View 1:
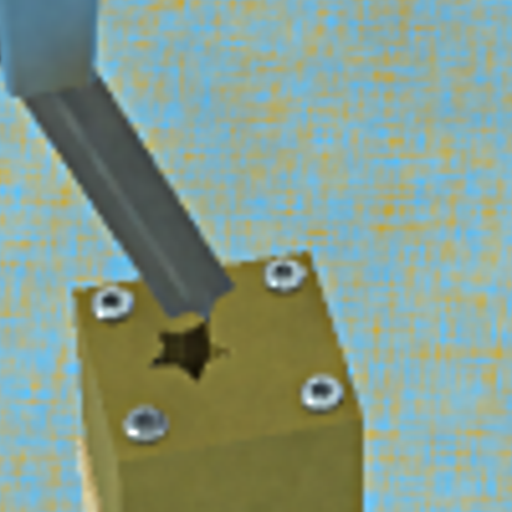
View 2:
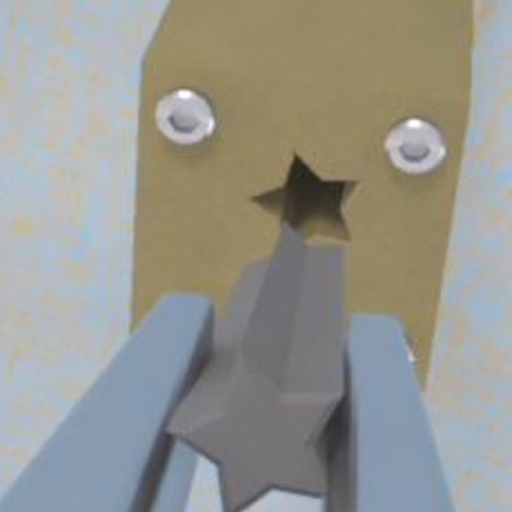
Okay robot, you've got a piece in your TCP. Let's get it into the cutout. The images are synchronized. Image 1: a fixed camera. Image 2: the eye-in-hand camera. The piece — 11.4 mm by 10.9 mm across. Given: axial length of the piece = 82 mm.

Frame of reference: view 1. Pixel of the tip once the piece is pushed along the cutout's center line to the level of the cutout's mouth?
[203, 347]
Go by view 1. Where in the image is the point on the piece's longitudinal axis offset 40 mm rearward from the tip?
[92, 131]
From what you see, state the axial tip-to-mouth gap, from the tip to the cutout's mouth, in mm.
11.4 mm
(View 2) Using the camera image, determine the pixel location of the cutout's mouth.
[308, 207]
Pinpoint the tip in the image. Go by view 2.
[296, 272]
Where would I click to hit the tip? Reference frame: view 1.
[201, 297]
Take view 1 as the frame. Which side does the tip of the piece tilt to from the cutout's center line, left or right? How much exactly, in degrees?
right, 22 degrees
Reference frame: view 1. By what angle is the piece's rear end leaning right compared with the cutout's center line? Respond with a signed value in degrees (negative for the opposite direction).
-22
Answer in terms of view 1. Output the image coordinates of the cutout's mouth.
[188, 349]
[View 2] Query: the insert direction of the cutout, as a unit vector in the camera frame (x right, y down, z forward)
[0.09, -0.54, 0.84]
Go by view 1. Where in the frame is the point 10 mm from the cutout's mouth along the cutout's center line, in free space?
[186, 305]
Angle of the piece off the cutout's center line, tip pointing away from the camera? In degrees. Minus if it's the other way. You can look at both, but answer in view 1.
2
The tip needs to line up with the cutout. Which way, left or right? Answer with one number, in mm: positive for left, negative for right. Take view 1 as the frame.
2.3
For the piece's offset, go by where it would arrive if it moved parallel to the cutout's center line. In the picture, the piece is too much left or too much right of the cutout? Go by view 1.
Too much right
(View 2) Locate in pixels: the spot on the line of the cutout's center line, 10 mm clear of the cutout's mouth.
[299, 247]
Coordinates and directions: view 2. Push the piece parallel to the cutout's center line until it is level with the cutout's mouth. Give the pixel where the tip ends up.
[306, 224]
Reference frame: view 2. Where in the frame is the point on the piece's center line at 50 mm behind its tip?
[279, 351]
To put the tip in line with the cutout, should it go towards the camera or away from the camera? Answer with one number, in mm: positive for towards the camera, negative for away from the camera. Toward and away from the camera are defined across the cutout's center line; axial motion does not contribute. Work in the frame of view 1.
0.4
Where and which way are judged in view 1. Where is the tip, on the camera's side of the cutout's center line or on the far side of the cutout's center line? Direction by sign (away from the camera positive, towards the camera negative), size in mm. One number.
0.4
